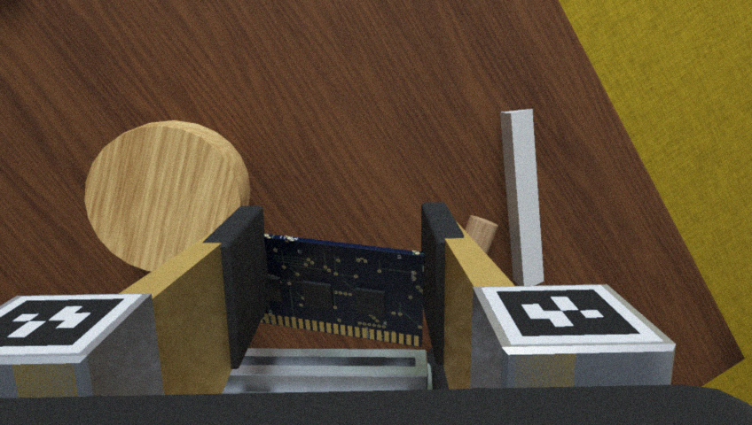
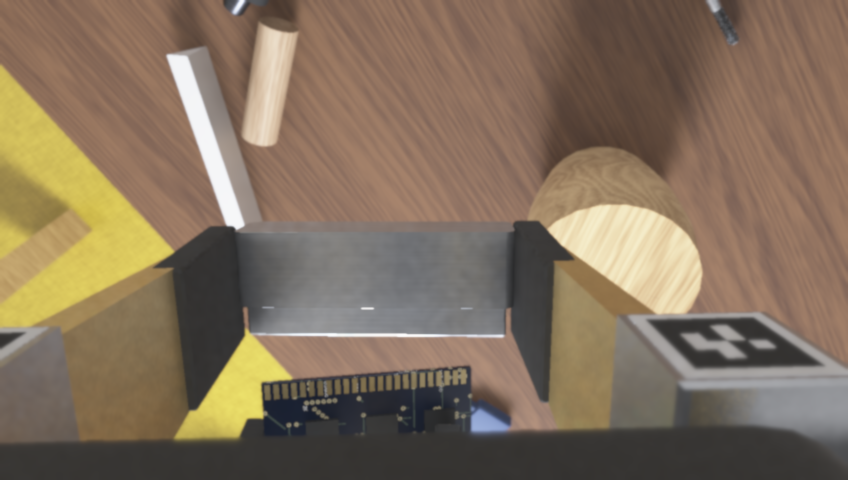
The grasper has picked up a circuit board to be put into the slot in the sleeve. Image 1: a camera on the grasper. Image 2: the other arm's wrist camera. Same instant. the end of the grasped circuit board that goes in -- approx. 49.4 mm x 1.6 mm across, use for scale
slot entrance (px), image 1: [325, 361]
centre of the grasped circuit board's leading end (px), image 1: [332, 332]
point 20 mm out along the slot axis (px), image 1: [320, 308]
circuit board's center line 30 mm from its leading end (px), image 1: [324, 242]
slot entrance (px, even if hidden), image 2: [378, 328]
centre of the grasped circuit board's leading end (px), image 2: [368, 374]
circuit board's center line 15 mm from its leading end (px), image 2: [370, 432]
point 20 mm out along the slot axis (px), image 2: [380, 408]
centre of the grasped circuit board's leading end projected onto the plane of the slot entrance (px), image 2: [367, 328]
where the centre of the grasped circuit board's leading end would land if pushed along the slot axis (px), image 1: [334, 361]
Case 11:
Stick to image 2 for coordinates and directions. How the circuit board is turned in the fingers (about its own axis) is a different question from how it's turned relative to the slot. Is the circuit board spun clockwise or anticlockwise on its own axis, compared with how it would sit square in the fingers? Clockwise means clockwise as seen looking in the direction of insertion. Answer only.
clockwise
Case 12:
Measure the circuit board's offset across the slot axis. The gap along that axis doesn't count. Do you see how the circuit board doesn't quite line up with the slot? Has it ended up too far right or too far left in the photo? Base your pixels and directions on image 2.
It's ended up too far left.
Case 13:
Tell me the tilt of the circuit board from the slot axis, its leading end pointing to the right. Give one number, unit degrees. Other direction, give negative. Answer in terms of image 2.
0
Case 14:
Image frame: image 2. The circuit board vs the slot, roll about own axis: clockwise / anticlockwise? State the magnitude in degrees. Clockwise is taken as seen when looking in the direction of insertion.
clockwise, 12°
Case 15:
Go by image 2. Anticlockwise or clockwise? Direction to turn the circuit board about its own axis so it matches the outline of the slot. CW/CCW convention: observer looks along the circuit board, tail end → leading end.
anticlockwise
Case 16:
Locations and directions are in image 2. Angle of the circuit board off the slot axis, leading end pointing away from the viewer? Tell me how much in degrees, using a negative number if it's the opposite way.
0
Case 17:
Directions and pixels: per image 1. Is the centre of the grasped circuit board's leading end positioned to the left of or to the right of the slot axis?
right
